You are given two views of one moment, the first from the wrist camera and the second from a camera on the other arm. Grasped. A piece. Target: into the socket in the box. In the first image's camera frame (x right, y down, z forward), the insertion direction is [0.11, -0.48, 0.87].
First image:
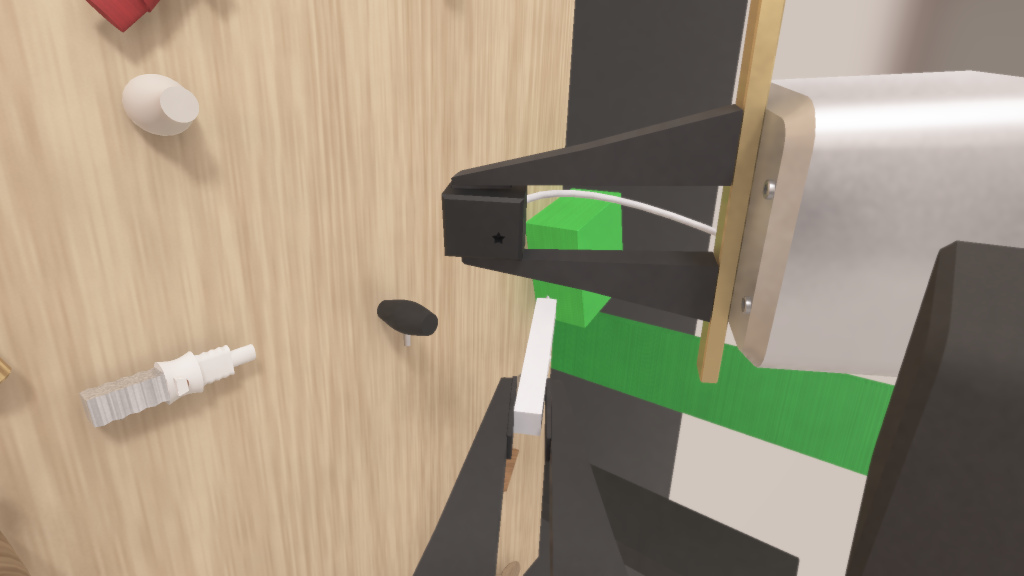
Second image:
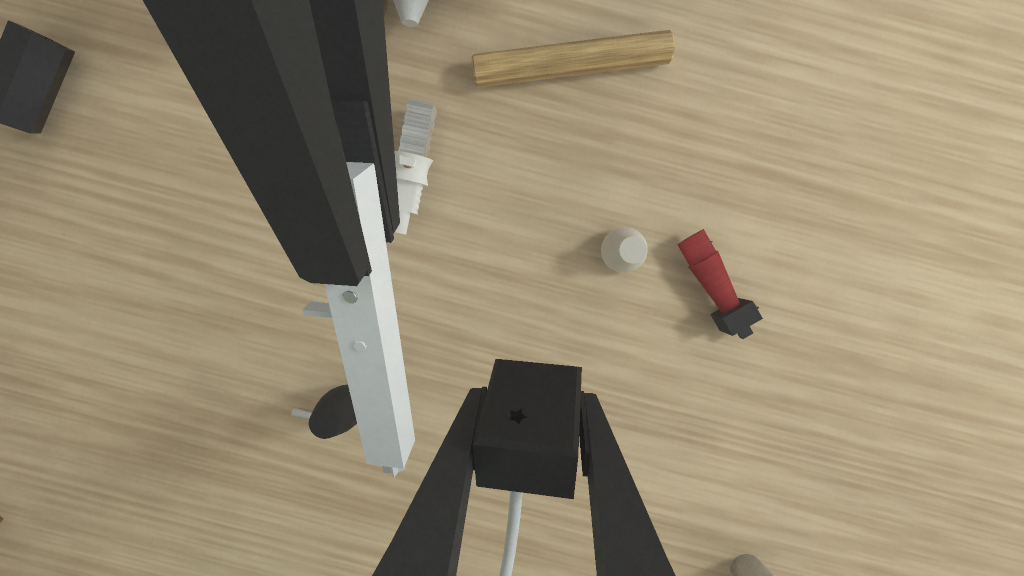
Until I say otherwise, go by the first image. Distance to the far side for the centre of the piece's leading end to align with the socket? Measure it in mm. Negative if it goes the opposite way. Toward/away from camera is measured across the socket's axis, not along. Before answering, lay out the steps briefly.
The first image: tip at (547, 300), socket at (498, 238)
The second image: tip at (394, 468), socket at (517, 416)
Let g be the gap along the axis, d the offset away from the first image's camera, and s the offset to the right in the first image
s ≈ 20.2 mm
In the first image it looks 14.7 mm out along the axis: 0.42 g + 0.9 d - 0.14 s = 14.7
In the second image it looks -9.7 mm out along the axis: 0.65 g + 0.21 d - 0.73 s = -9.7
Solving: g = 1.7 mm, d = 18.7 mm
Final answer: -18.7
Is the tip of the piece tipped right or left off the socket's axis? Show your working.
Tip at (547, 300)
50 mm back along its center line: (531, 398)
If it were straight, that would be at (539, 400)
The difference has a component of 8.1 px left
At about 3.94 px/mm, that's 8.1 / 3.94 = 2.1 mm
Its rear end leans asin(2.1 / 50) = 2° that way, so its tip points right
Final answer: right
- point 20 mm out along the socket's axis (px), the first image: (489, 265)
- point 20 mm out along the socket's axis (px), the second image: (516, 347)
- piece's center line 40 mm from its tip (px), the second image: (361, 293)
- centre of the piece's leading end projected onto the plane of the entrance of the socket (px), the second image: (396, 473)
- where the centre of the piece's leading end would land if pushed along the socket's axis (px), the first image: (547, 298)
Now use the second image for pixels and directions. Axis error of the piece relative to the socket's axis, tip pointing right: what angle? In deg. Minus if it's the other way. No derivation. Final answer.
-1
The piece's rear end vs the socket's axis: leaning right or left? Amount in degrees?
right, 1°
